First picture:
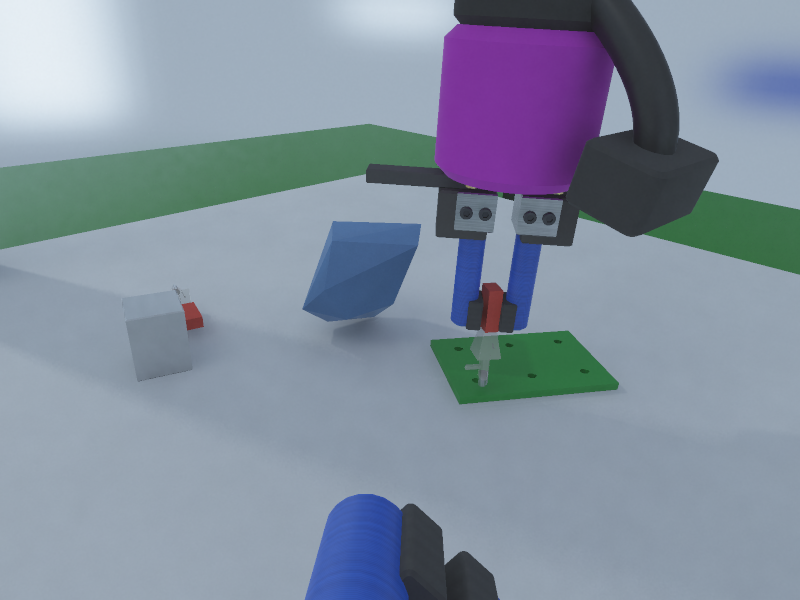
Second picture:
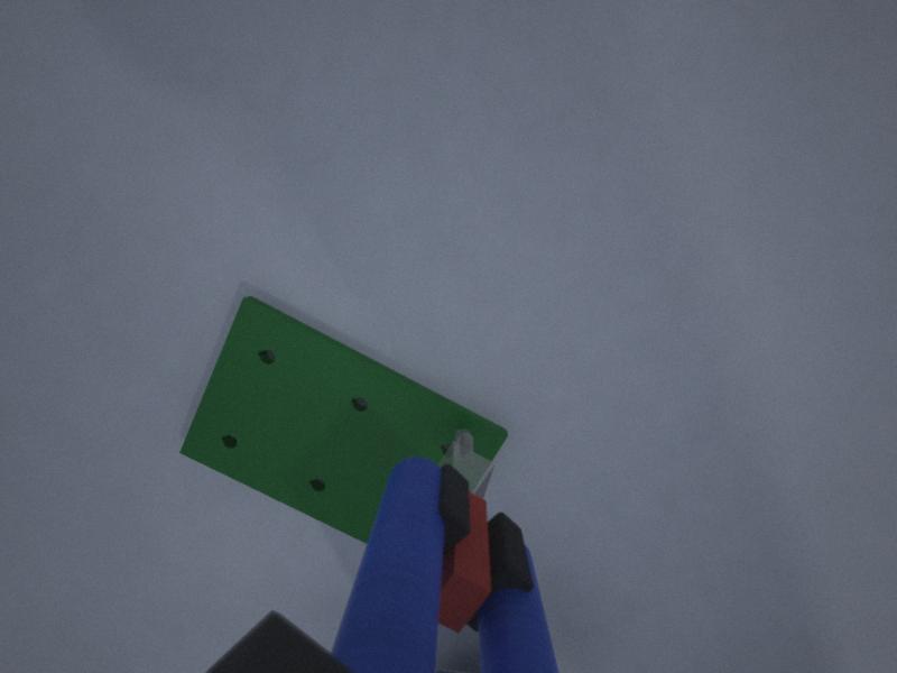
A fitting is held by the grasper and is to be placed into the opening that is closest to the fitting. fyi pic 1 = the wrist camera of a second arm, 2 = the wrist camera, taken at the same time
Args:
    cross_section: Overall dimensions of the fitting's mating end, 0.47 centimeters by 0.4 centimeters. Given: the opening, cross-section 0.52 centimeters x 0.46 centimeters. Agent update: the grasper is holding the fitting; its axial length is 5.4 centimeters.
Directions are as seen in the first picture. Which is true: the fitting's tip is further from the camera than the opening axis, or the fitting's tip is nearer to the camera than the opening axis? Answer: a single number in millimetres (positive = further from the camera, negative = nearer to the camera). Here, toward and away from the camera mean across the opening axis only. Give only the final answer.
-7.8
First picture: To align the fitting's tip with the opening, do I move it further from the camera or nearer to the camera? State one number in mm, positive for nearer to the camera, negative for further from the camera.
-7.8
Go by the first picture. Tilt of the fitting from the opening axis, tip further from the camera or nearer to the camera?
Nearer
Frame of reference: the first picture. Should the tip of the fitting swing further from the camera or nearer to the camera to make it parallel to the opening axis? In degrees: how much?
2 degrees further
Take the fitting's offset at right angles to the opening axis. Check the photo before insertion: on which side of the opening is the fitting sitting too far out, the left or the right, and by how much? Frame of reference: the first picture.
The right, 3.0 mm
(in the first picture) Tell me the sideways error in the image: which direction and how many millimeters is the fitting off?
Right, 3.0 mm
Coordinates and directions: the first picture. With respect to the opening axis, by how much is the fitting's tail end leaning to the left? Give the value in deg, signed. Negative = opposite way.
1
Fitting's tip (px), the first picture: [481, 384]
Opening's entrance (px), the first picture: [476, 380]
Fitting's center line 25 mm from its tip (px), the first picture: [486, 341]
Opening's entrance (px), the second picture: [449, 450]
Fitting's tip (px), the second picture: [463, 434]
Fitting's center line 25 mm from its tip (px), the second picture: [461, 487]
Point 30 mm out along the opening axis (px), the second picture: [445, 515]
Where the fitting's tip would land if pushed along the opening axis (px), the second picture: [463, 429]
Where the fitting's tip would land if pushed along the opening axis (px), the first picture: [481, 389]
